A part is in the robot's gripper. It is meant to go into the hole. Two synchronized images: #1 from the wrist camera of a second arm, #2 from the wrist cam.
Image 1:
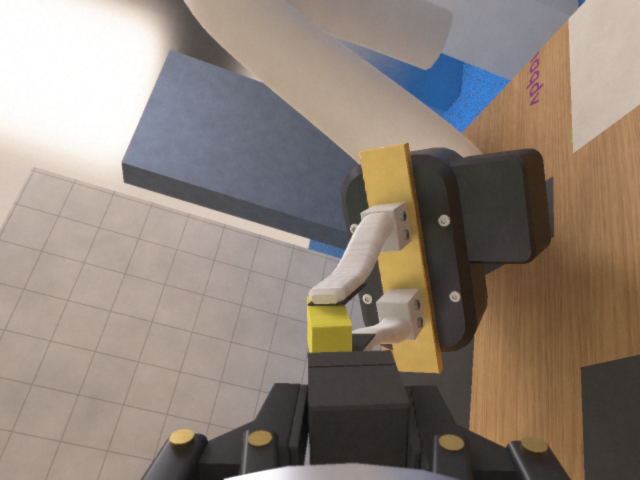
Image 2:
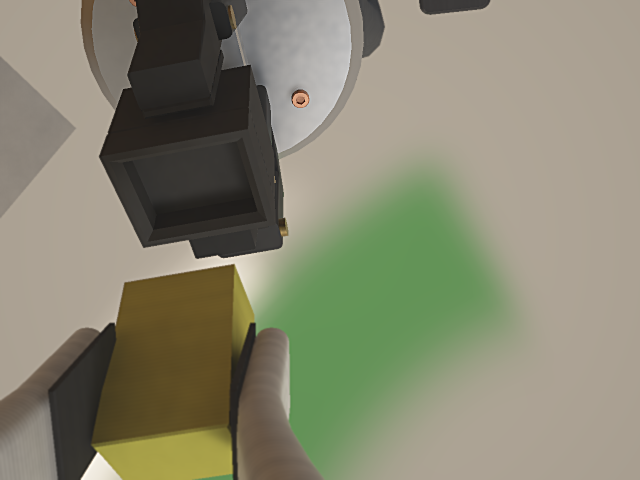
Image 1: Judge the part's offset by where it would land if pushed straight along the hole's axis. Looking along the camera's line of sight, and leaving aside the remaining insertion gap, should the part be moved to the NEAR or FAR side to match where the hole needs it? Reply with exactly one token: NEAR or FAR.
FAR
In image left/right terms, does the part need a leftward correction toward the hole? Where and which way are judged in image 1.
No
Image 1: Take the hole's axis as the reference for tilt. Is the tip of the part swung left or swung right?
It's swung right.
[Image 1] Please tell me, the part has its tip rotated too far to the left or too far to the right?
Too far to the right.
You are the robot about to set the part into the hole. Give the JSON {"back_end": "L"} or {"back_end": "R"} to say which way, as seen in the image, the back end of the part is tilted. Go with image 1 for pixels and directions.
{"back_end": "L"}
